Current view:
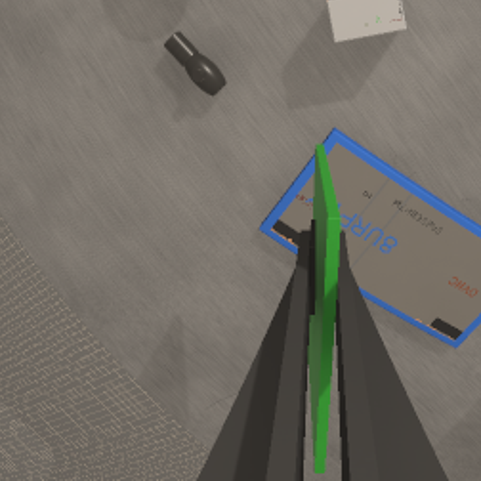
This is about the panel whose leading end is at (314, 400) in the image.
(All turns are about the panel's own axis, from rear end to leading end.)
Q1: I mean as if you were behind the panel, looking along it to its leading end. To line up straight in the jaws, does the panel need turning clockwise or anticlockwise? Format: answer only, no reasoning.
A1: Clockwise
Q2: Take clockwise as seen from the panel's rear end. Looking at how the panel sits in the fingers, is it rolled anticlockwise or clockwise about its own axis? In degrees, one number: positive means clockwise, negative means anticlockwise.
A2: -3
